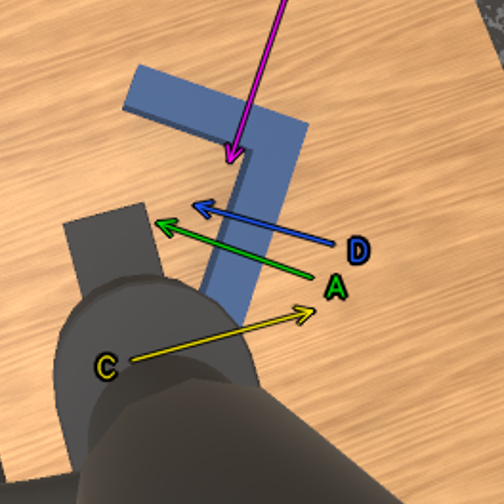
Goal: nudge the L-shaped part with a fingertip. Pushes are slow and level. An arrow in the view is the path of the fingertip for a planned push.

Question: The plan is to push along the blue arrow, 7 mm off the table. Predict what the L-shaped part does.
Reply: It slides, and turns clockwise by about 30° (seen from above).
